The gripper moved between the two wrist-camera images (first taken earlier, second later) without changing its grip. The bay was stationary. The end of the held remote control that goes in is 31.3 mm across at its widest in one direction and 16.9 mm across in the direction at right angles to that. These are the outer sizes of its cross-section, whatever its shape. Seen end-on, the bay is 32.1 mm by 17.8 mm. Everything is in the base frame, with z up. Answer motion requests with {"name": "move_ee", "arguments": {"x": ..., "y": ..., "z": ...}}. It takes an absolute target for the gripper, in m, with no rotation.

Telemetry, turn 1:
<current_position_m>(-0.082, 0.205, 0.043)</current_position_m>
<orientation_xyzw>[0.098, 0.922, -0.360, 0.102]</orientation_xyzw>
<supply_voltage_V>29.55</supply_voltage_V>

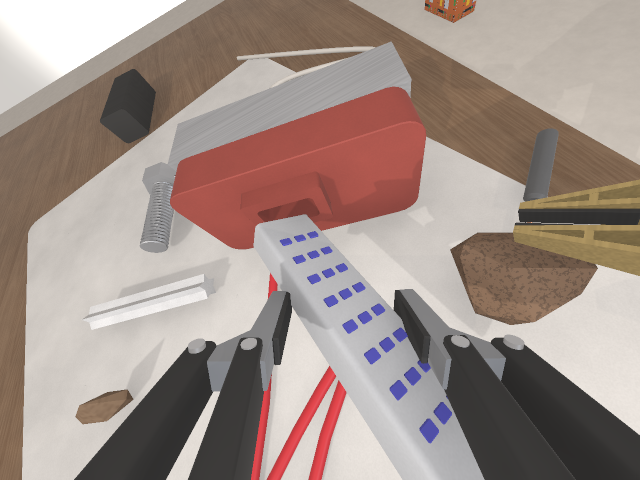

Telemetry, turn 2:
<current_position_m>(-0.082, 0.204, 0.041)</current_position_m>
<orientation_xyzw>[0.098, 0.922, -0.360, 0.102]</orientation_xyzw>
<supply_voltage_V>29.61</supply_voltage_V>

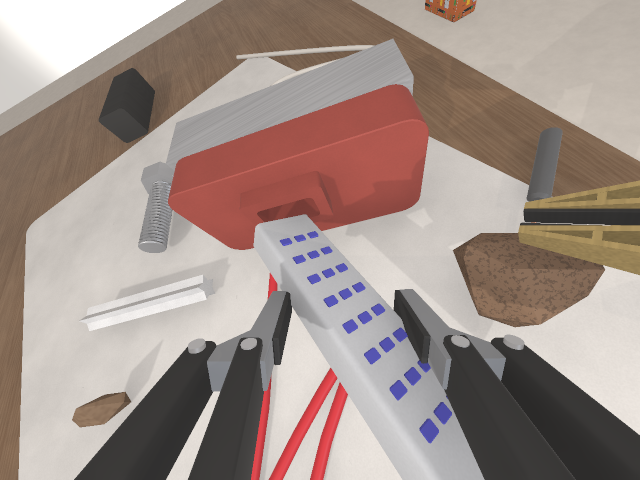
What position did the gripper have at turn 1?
(-0.082, 0.205, 0.043)
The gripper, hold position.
{"name": "move_ee", "arguments": {"x": -0.082, "y": 0.204, "z": 0.041}}
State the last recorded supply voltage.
29.61 V
